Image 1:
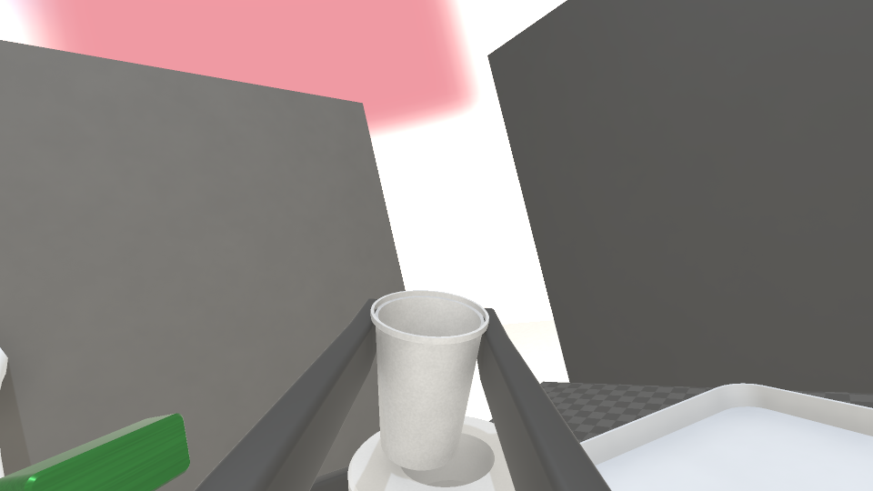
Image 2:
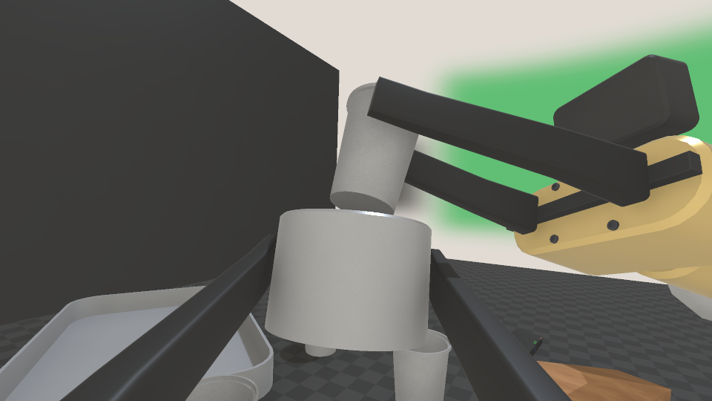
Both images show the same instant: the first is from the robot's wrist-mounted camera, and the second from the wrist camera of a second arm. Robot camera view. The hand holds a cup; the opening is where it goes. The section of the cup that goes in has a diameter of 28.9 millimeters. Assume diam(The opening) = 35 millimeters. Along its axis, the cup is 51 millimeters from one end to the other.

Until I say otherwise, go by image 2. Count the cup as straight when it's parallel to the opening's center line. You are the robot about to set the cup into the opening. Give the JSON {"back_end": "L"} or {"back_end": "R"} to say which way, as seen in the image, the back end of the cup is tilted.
{"back_end": "R"}
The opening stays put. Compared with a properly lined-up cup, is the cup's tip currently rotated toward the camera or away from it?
The tip is rotated 9.2° toward the camera.
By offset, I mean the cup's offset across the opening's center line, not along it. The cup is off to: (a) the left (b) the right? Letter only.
b
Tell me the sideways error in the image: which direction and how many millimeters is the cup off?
Right, 2.0 mm
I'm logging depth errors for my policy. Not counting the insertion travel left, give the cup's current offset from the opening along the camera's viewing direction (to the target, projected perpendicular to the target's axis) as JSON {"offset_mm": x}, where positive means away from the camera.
{"offset_mm": -9.6}
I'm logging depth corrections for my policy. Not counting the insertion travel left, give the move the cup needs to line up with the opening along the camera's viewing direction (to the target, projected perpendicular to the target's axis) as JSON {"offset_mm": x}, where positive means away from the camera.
{"offset_mm": 9.6}
